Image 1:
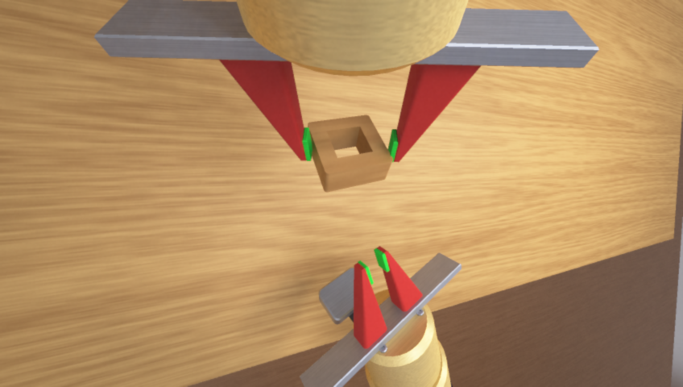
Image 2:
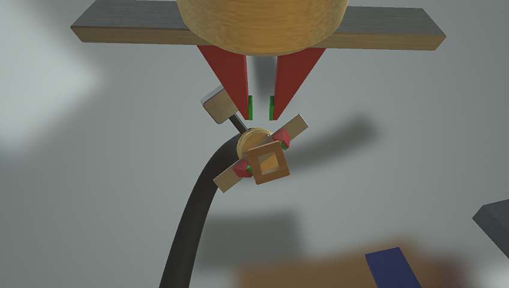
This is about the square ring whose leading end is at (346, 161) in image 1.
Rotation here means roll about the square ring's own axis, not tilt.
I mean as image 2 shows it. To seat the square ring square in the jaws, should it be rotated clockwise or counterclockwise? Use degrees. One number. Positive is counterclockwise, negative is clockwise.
+20
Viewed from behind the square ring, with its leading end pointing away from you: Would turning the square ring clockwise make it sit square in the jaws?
Yes
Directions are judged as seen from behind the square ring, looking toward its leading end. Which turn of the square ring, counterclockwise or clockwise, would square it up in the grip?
Clockwise
